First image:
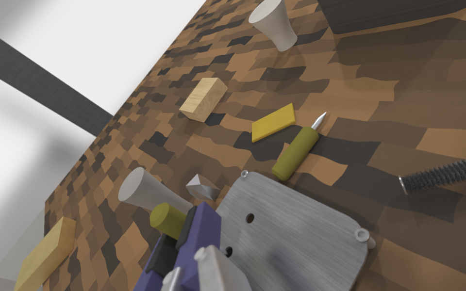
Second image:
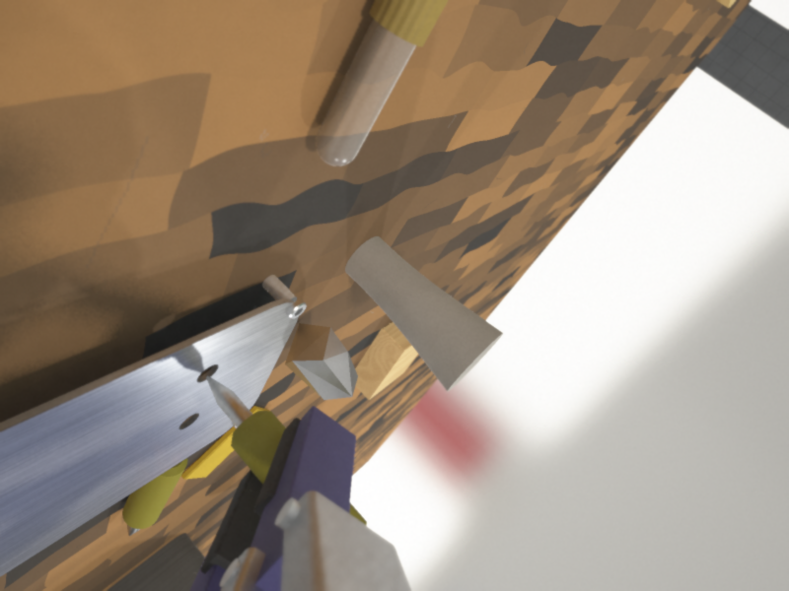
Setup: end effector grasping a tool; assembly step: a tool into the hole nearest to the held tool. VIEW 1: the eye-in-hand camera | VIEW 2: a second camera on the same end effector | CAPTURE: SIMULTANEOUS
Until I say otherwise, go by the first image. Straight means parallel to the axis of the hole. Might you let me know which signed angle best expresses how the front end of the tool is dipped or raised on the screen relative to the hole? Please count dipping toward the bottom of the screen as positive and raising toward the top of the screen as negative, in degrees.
+3°

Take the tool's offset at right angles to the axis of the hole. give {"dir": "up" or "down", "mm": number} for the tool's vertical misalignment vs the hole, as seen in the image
{"dir": "down", "mm": 1}

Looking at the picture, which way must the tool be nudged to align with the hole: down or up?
Up

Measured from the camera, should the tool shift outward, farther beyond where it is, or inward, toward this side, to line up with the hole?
Outward

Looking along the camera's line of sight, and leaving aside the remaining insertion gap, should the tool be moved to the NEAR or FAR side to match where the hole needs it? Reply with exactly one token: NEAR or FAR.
FAR

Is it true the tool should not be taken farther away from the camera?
No
